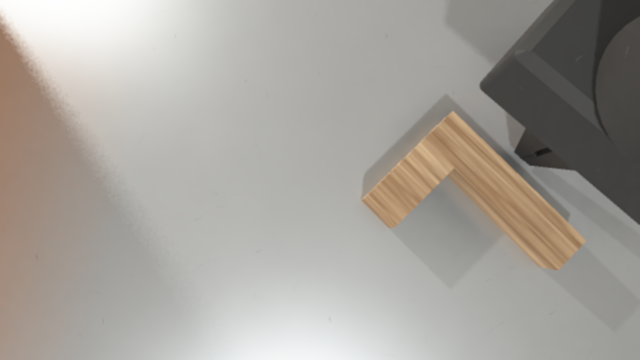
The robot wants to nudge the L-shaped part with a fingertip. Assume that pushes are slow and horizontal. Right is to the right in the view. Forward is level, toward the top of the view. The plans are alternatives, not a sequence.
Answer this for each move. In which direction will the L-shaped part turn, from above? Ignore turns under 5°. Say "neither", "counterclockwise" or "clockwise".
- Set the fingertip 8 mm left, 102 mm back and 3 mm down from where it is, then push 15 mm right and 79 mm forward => counterclockwise
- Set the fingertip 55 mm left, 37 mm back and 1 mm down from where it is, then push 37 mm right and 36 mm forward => neither
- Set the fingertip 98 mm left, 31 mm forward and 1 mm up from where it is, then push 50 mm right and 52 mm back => neither
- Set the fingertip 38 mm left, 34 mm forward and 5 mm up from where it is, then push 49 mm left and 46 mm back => counterclockwise
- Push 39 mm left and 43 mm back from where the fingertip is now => clockwise
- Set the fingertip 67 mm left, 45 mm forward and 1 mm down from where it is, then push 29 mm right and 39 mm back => clockwise
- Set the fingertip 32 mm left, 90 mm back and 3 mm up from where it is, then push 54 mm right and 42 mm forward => counterclockwise
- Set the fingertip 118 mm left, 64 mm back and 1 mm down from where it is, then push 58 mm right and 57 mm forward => clockwise
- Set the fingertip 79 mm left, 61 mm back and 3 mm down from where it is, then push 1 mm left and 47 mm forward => clockwise
